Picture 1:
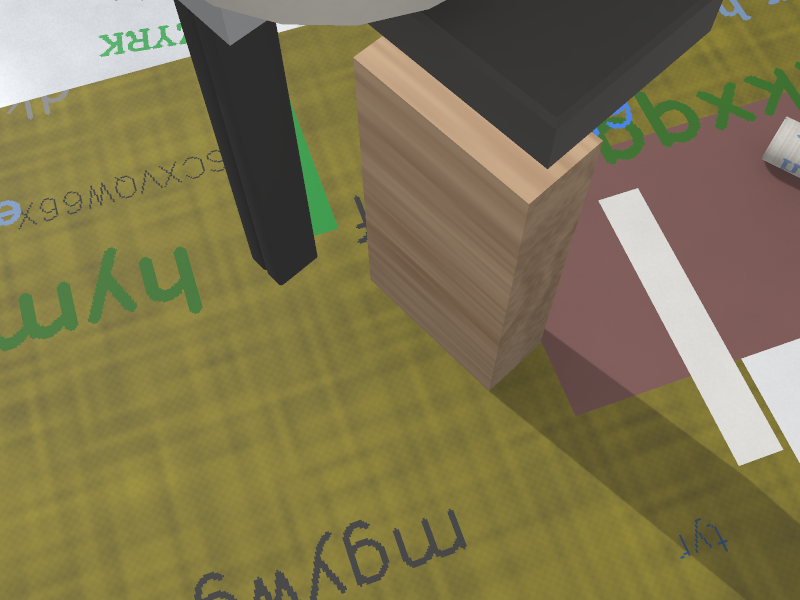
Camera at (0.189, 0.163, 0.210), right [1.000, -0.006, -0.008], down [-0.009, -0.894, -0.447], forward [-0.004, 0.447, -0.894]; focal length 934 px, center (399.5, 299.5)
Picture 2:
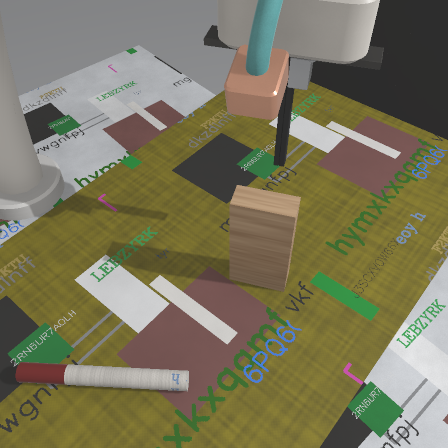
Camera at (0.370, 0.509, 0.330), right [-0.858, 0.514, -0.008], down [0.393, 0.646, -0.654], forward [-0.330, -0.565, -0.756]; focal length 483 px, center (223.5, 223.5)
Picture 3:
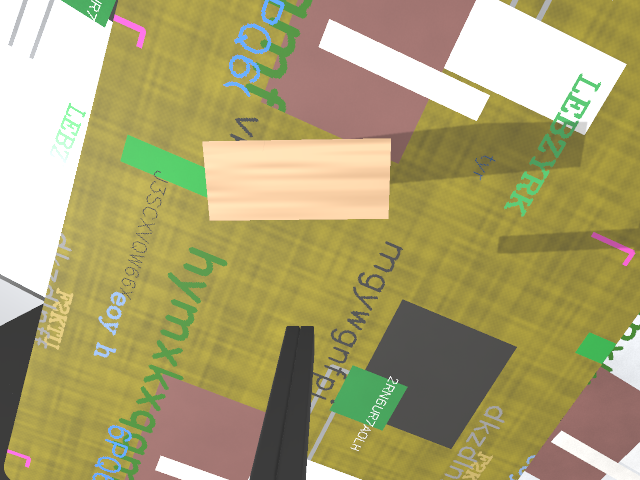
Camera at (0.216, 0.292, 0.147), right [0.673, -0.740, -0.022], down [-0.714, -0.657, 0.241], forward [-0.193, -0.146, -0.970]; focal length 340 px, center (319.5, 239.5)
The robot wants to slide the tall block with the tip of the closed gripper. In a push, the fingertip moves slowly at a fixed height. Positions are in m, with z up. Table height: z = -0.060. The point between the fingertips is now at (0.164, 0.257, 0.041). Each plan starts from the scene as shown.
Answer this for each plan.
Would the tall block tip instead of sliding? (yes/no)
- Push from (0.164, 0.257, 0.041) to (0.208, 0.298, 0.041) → yes
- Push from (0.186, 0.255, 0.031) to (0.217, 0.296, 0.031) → yes
